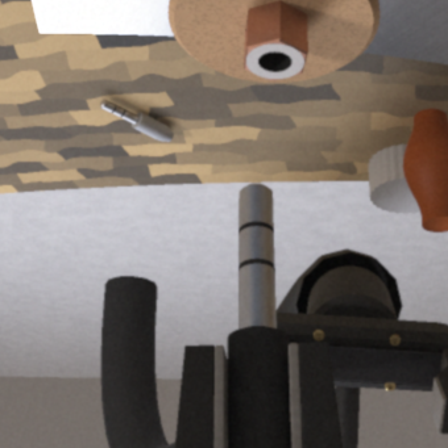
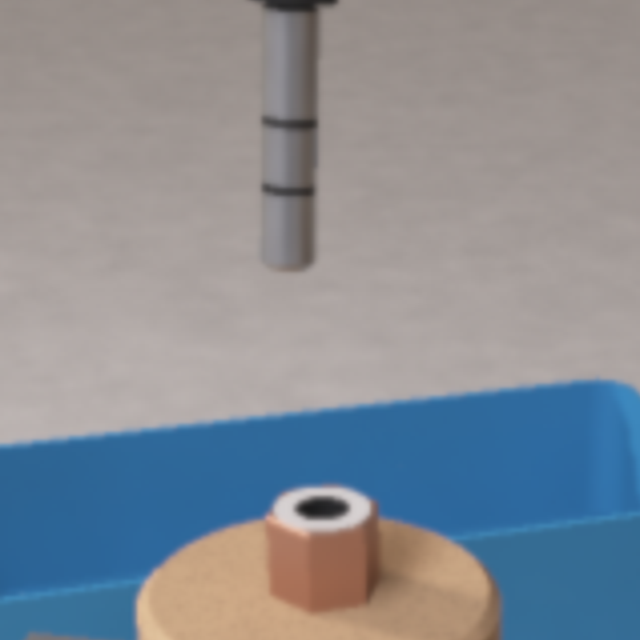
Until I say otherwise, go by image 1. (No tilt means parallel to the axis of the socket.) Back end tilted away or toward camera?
toward

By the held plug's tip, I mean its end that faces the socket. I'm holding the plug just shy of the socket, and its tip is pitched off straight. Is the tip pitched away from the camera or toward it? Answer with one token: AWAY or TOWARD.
AWAY

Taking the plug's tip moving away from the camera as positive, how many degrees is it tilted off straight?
7°

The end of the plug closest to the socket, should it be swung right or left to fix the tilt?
It should be swung right.

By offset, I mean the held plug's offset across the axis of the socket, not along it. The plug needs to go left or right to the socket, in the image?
Right

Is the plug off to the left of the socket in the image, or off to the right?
It's off to the left.
